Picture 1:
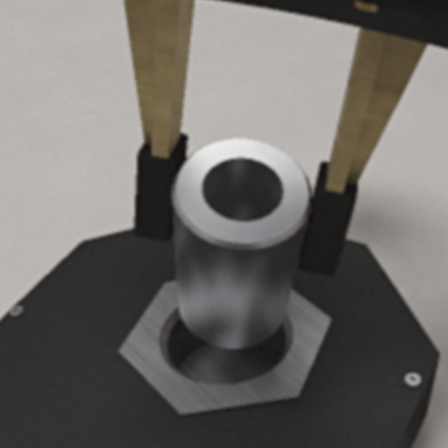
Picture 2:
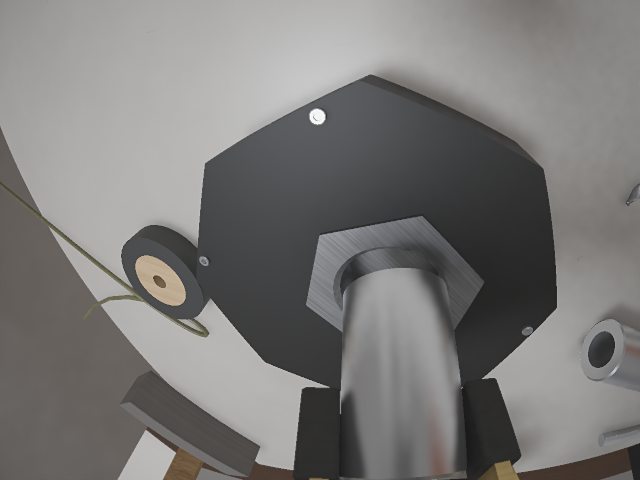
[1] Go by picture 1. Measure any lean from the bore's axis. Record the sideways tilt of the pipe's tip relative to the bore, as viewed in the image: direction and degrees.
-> Left, 5°

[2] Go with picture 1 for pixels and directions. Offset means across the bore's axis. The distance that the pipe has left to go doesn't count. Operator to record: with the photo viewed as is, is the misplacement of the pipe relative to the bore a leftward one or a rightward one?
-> Rightward

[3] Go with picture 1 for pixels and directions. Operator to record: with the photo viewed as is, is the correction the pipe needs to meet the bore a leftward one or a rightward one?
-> Leftward

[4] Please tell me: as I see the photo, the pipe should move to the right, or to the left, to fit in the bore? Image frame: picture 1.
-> To the left

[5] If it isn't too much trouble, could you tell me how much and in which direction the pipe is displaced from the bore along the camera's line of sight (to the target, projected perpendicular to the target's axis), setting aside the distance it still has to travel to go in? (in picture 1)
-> 6.1 mm away from the camera

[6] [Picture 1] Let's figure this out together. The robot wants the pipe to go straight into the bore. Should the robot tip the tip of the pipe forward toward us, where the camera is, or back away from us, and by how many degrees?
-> Forward toward us, 20 degrees.

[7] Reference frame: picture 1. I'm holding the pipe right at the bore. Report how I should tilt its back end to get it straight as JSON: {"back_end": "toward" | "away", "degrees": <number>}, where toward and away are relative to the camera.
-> {"back_end": "away", "degrees": 20}

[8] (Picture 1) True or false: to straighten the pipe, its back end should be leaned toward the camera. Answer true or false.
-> false
